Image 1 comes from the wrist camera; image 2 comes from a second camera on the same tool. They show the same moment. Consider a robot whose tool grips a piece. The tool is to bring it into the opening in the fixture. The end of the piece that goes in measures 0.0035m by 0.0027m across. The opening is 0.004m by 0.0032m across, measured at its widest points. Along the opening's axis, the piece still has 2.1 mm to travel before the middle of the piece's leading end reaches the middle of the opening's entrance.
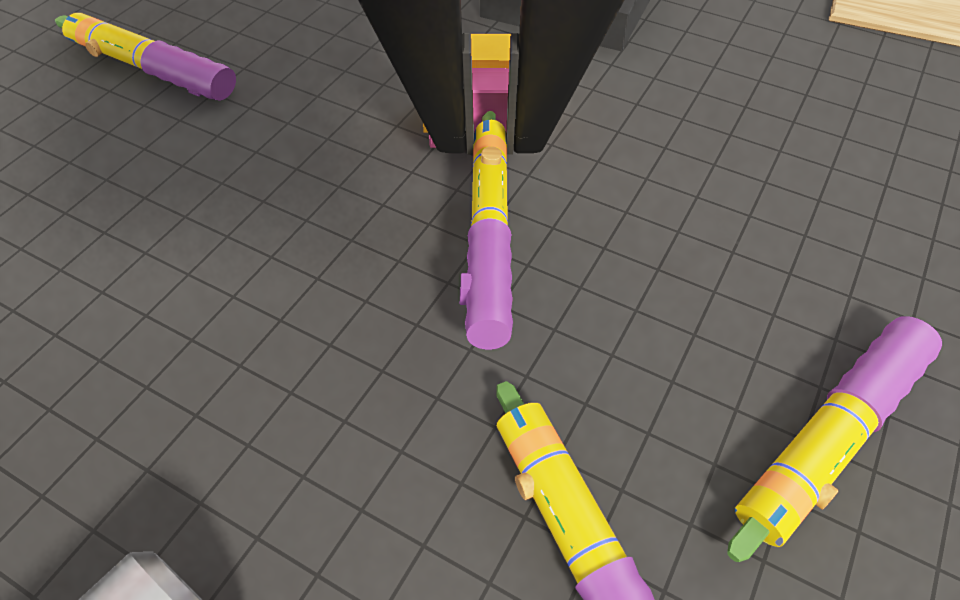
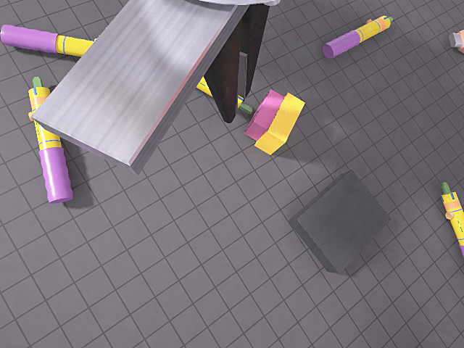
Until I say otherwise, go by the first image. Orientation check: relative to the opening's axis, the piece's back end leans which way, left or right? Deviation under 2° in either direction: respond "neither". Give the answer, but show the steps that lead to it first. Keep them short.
Tip at (490, 114)
50 mm back along its center line: (489, 299)
If it were straight, that would be at (489, 299)
The difference has a component of 0.0 px left
At about 5.73 px/mm, that's 0.0 / 5.73 = 0.0 mm
Its back end leans asin(0.0 / 50) = 0° that way
=> neither
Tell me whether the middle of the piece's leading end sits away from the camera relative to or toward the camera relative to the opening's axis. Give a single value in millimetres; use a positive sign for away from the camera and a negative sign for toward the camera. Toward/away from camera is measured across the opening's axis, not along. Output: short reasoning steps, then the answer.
The first image: tip at (490, 114), opening at (489, 120)
The second image: tip at (251, 112), opening at (253, 117)
Let g be the gap along the axis, d the offset away from the first image's camera, and s the offset to the right in the first image
s ≈ 0.1 mm
In the first image it looks -1.1 mm out along the axis: 0.63 g + 0.78 d = -1.1
In the second image it looks 2.0 mm out along the axis: 1.0 g + 0.05 d - 0.03 s = 2.0
Solving: g = 2.2 mm, d = -3.2 mm
=> -3.2
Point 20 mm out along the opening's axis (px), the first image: (489, 183)
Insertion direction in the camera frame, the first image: [0.01, -0.80, 0.61]
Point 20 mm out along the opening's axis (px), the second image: (218, 95)
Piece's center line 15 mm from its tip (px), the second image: (225, 96)
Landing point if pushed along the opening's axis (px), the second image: (255, 114)
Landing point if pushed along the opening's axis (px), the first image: (490, 108)
